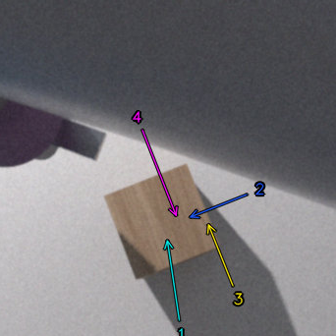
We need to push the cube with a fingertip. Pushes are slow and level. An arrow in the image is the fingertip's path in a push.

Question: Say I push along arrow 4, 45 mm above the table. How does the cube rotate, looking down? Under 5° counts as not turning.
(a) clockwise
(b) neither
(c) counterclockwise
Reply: a
